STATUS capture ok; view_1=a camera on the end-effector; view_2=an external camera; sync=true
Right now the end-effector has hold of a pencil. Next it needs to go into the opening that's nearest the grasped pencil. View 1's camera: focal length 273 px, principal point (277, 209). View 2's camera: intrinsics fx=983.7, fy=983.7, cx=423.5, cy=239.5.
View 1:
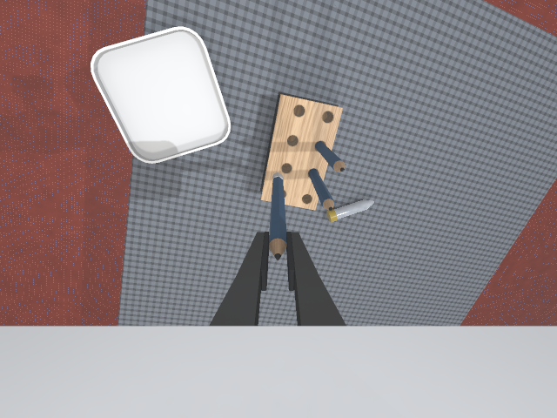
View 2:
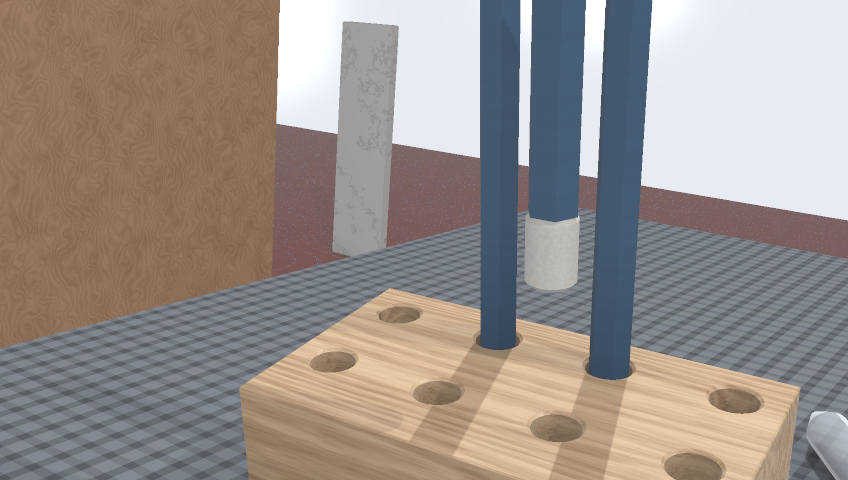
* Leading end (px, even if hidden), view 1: (277, 177)
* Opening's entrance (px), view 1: (286, 168)
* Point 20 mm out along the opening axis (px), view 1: (287, 172)
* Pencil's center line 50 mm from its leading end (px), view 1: (277, 193)
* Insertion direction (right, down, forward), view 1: [0.00, -0.37, 0.93]
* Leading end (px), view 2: (550, 283)
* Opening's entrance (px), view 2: (556, 425)
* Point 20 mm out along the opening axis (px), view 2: (559, 344)
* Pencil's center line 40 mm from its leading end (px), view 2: (556, 81)
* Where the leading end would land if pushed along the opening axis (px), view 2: (545, 449)
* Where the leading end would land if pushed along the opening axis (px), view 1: (277, 168)
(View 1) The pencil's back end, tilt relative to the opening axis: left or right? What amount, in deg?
0°
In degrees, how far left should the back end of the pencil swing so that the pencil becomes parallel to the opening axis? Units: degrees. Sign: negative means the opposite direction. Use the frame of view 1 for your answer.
0
